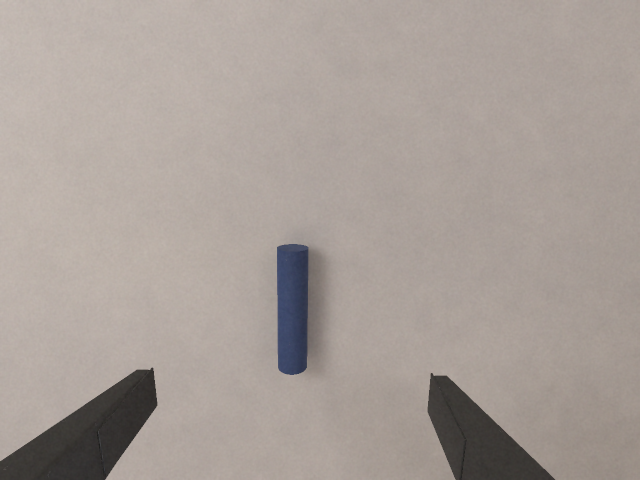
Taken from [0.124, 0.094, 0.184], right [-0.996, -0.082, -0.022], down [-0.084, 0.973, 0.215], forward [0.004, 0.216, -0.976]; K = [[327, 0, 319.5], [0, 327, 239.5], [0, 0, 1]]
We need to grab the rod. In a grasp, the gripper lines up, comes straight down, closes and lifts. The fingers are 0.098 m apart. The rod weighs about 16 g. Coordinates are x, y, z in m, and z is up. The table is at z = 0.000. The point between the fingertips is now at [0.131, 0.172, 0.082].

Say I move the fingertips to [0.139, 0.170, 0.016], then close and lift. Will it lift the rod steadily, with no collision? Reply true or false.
false

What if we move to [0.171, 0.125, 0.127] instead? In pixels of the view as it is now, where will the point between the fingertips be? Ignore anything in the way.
[72, 314]

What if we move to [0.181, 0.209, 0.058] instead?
[180, 416]

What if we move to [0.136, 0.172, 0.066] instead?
[282, 363]

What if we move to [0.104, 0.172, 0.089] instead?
[366, 410]

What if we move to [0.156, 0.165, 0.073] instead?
[229, 353]

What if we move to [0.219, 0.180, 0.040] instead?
[119, 331]

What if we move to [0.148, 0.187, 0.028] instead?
[267, 345]
